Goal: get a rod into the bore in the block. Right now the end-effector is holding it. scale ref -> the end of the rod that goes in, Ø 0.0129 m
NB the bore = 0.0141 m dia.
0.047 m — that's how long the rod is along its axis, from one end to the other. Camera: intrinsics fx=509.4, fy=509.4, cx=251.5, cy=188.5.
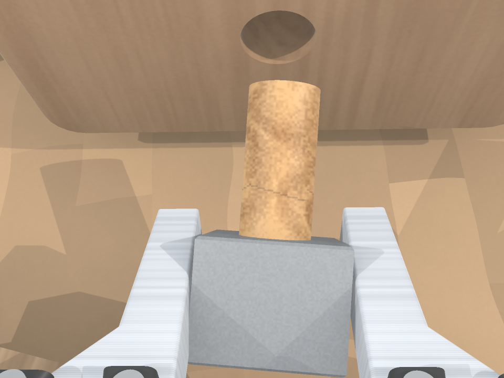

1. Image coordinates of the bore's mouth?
[278, 39]
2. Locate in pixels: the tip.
[284, 89]
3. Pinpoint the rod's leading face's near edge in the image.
[283, 80]
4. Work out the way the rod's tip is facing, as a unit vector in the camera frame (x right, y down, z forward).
[0.07, -1.00, 0.03]
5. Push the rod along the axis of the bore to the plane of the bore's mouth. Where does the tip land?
[283, 48]
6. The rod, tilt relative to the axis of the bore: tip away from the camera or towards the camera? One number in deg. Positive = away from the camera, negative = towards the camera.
-24
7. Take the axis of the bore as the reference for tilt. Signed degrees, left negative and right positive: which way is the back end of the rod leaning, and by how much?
-5°
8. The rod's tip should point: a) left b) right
a
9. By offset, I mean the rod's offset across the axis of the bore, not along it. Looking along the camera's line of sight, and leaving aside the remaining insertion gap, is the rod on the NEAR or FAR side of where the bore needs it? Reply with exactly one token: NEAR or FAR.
FAR
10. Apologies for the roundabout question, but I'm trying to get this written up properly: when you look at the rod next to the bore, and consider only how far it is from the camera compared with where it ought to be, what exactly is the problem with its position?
It's too far from the camera
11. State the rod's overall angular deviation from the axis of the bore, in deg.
24 deg
